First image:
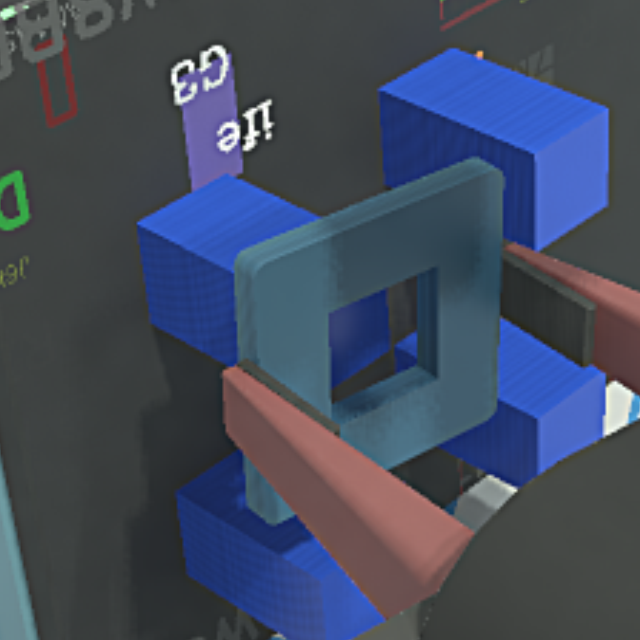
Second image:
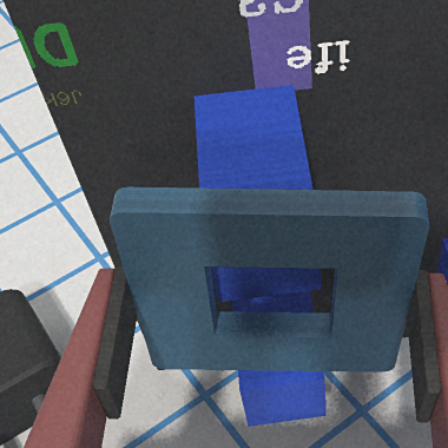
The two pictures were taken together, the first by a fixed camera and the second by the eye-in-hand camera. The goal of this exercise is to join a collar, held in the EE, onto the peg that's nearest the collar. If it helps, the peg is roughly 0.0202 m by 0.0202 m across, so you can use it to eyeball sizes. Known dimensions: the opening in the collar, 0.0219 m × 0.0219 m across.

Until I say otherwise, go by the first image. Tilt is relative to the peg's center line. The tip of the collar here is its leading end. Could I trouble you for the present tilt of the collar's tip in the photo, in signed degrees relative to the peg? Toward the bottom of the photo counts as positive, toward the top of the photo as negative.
-5°

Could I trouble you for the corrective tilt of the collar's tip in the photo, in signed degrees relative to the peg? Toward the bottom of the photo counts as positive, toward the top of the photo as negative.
+5°

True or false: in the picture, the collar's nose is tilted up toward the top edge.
True

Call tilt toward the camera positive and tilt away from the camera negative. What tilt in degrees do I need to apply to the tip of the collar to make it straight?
+5°

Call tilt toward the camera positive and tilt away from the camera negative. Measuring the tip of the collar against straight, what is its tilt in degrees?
-5°

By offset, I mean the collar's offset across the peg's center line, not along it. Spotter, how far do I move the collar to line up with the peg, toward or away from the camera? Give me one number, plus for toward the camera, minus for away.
+0.7 mm

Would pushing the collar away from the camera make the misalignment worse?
Yes

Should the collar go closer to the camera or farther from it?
Closer

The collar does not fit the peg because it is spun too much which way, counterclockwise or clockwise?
clockwise

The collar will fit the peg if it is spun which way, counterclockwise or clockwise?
counterclockwise

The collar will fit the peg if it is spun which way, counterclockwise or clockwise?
counterclockwise

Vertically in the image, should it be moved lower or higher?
Lower

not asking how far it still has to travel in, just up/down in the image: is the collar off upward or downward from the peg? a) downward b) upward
b
